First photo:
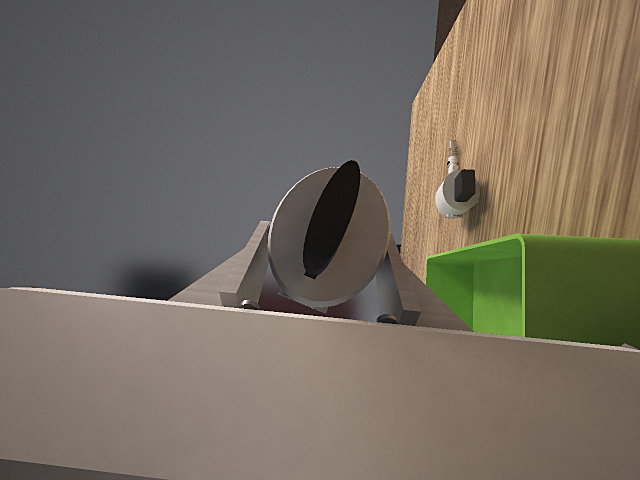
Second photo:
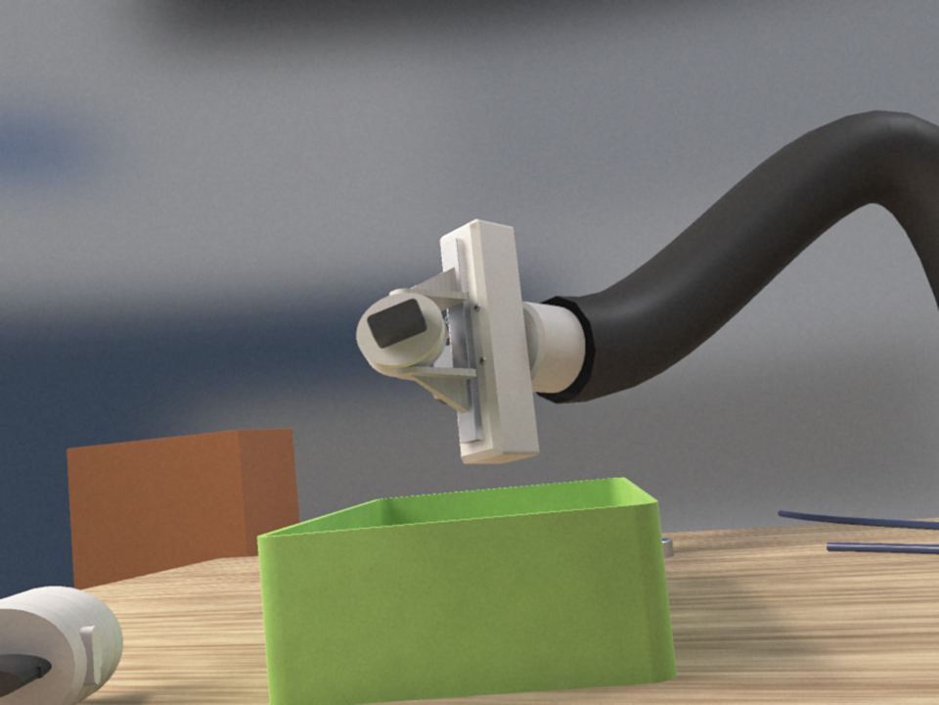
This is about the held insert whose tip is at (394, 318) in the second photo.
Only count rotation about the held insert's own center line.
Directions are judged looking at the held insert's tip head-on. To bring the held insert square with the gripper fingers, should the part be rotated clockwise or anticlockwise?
clockwise
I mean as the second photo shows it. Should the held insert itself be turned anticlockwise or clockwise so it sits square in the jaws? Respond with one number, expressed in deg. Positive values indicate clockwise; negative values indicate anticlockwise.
16.6
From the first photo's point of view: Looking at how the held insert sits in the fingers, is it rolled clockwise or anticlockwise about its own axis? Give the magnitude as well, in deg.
16.6 degrees clockwise
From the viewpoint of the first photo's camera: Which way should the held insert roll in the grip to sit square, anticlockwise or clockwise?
anticlockwise
